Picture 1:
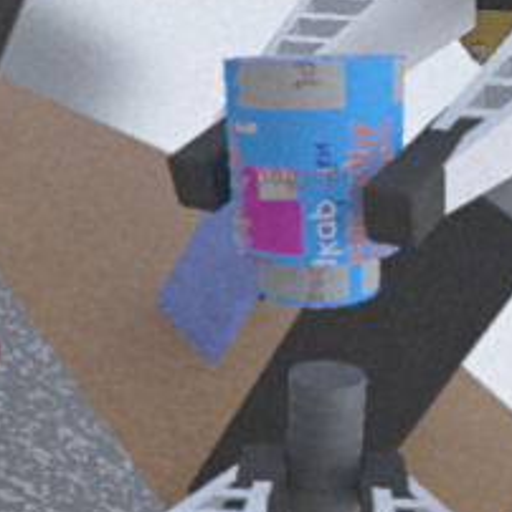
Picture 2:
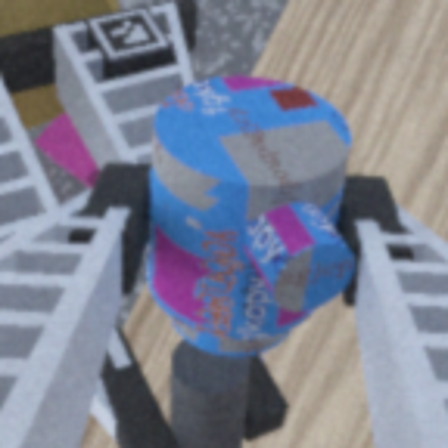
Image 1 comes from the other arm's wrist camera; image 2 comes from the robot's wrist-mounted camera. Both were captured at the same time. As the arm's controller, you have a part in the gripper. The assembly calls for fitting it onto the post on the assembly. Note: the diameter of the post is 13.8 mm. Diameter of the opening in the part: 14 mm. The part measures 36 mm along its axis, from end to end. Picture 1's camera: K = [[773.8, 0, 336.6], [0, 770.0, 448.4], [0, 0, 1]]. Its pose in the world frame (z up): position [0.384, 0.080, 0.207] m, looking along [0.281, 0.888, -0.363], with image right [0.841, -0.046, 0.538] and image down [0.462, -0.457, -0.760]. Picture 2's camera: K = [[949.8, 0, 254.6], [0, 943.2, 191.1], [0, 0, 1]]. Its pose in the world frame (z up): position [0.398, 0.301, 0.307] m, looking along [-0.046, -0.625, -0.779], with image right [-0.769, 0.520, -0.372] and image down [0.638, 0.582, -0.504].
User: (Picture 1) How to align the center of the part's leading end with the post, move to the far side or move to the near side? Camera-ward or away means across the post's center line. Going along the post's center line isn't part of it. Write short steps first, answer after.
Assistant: Picture 1: leading end at (319, 288), post at (327, 374)
Picture 2: leading end at (232, 310), post at (210, 361)
Let g be the gap along the axis, d the offset away from picture 1's camera, and s the offset to the right in picture 1
s ≈ -2.1 mm
In picture 1 it looks 14.9 mm out along the axis: 0.93 g + 0.37 d = 14.9
In picture 2 it looks 8.2 mm out along the axis: 0.63 g - 0.68 d - 0.38 s = 8.2
Solving: g = 14.9 mm, d = 2.9 mm
=> near side
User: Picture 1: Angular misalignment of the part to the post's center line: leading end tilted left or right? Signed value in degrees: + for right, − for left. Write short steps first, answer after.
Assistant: Leading end at (319, 288)
30 mm back along its center line: (314, 102)
If it were straight, that would be at (327, 101)
The difference has a component of 12.1 px left
At about 6.39 px/mm, that's 12.1 / 6.39 = 1.9 mm
Its back end leans asin(1.9 / 30) = 4° that way, so its leading end points right
=> 4
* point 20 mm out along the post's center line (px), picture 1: (333, 264)
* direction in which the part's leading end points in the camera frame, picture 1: [0.02, 0.87, 0.49]
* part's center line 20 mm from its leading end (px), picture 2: (243, 216)
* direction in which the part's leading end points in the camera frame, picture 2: [-0.10, 0.79, 0.60]
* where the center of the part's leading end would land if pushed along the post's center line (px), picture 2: (228, 368)
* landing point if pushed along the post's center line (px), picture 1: (316, 368)
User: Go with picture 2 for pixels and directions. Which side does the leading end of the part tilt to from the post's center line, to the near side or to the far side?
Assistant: near side
